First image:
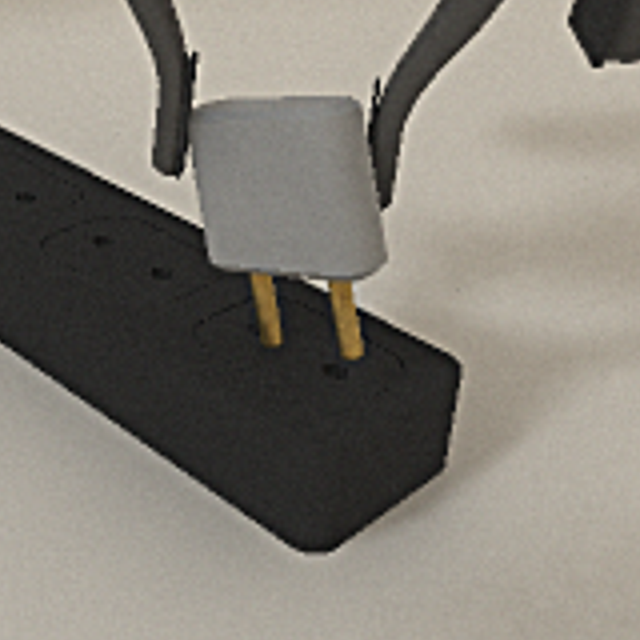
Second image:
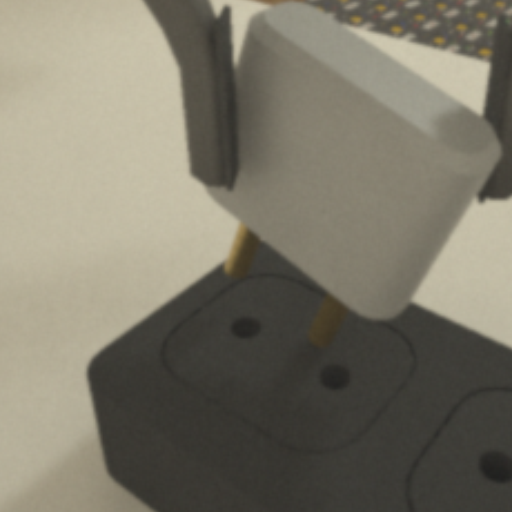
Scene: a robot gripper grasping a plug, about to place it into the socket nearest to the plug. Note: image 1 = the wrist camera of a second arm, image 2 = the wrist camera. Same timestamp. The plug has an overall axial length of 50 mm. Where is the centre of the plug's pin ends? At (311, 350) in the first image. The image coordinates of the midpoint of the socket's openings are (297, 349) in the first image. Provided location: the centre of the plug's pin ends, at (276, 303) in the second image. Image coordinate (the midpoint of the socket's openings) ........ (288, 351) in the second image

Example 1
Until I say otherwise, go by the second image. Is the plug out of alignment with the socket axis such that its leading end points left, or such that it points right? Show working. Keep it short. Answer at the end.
Leading end at (276, 303)
30 mm back along its center line: (330, 180)
If it were straight, that would be at (274, 152)
The difference has a component of 55.2 px right
At about 6.69 px/mm, that's 55.2 / 6.69 = 8.3 mm
Its top leans asin(8.3 / 30) = 16° that way, so its leading end points left
Final answer: left
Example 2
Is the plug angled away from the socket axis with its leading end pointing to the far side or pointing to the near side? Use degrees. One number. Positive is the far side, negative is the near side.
11
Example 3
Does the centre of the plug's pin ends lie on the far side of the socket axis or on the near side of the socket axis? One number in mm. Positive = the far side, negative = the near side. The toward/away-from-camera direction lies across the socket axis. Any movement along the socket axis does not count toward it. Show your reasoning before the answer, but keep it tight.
The second image: leading end at (276, 303), socket at (288, 351)
The first image: leading end at (311, 350), socket at (297, 349)
Let g be the gap along the axis, d the offset away from the second image's camera, and s the offset to the right in the second image
s ≈ -1.9 mm
In the second image it looks 8.0 mm out along the axis: 0.71 g + 0.7 d + 0.01 s = 8.0
In the first image it looks 0.4 mm out along the axis: 0.86 g - 0.51 d - 0.05 s = 0.4
Solving: g = 4.5 mm, d = 6.9 mm
Final answer: 6.9
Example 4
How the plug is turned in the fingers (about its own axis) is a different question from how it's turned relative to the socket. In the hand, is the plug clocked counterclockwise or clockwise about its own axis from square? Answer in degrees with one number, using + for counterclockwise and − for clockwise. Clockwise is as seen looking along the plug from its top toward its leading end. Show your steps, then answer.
Across its leading end, its midline runs from (227, 263) to (328, 346)
Square in the fingers, that would run from (211, 287) to (340, 319)
So it's rolled about 32° clockwise
Final answer: -32
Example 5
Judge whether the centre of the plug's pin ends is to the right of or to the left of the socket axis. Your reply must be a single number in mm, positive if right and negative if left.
-1.9
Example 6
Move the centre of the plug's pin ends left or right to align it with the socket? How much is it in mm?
right, 1.9 mm
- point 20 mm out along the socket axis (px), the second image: (288, 256)
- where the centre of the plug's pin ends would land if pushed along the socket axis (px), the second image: (277, 323)
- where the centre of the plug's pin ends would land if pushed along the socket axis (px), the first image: (308, 370)
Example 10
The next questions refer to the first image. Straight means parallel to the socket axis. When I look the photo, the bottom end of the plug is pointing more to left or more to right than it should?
right
